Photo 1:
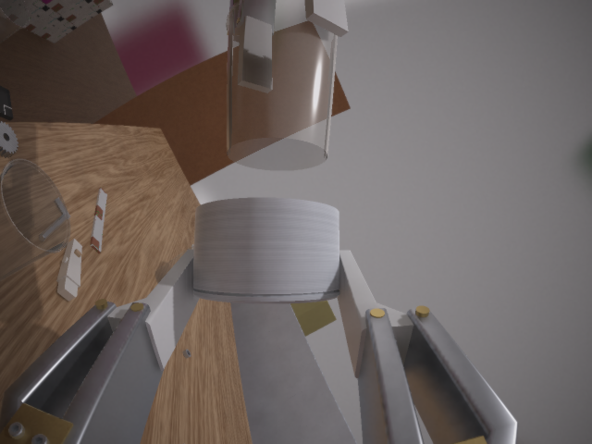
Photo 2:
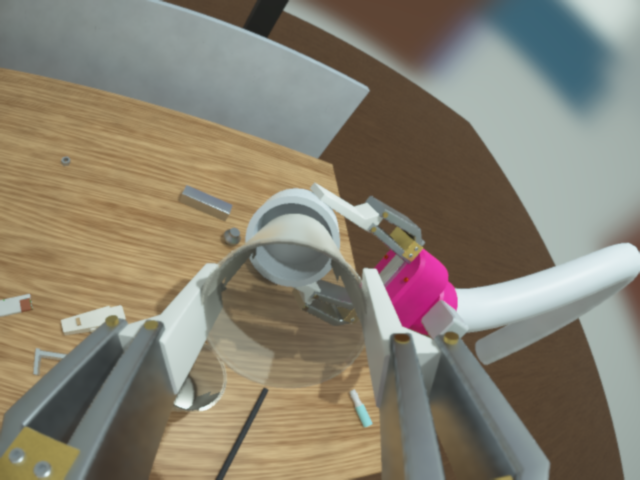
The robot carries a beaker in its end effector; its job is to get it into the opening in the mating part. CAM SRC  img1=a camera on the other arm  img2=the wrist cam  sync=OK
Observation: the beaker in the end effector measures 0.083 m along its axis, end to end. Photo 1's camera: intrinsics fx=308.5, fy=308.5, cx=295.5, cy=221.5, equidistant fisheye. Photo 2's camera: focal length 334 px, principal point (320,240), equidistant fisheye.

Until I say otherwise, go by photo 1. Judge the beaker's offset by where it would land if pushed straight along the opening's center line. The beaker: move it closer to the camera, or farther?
Farther
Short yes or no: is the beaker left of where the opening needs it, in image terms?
No
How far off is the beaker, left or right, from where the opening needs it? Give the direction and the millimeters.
4 mm right
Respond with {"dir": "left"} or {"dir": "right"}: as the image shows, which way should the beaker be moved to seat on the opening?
{"dir": "left"}
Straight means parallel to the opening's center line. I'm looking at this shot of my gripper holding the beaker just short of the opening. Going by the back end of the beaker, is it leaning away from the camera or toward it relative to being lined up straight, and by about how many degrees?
Toward the camera, 1.8°
